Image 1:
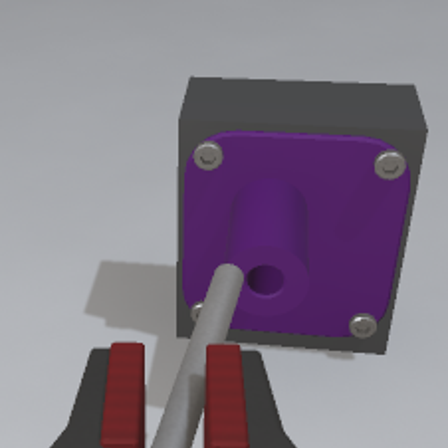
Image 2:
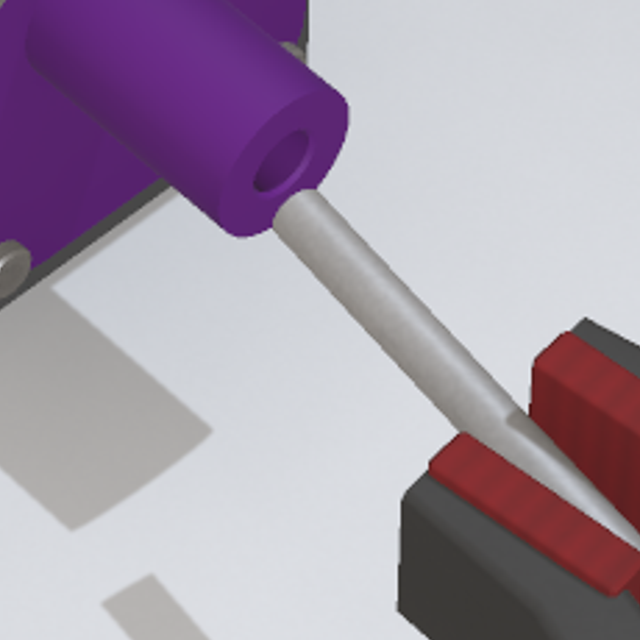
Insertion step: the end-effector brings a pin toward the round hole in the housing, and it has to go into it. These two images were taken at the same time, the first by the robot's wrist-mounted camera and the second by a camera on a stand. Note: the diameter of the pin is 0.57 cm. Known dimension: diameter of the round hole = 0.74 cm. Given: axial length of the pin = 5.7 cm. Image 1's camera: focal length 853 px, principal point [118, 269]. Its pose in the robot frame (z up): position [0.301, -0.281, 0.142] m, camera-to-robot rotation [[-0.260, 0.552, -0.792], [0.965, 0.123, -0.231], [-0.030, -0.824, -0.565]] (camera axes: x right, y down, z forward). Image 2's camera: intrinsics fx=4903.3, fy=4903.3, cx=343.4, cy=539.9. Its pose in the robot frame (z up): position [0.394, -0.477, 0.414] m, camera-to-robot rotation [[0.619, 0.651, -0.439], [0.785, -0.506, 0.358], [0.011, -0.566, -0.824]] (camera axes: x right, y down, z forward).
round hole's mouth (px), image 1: [265, 281]
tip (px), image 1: [229, 276]
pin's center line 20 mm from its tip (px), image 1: [207, 340]
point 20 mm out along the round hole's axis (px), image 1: [262, 343]
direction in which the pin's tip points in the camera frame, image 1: [0.29, -0.55, 0.79]
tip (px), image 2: [296, 212]
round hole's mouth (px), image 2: [284, 164]
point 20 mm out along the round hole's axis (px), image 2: [427, 283]
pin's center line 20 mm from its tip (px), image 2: [423, 348]
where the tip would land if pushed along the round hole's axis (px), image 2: [230, 156]
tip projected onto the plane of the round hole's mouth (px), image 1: [232, 250]

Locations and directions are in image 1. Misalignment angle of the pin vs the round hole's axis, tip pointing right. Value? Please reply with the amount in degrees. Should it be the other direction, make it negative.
7

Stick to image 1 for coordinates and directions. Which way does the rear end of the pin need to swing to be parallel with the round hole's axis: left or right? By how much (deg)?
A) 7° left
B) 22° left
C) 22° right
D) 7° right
D

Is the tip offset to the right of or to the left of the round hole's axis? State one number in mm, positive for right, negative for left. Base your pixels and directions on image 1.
-7

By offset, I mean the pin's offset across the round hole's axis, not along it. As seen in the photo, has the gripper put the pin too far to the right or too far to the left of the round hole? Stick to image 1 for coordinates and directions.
It has put it too far to the left.

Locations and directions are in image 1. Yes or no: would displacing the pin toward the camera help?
No

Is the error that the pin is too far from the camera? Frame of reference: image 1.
No

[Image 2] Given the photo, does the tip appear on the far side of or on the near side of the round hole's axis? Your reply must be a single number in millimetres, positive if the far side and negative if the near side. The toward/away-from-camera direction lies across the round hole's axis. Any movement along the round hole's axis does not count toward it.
-10

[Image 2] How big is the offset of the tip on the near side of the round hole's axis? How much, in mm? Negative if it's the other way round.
10
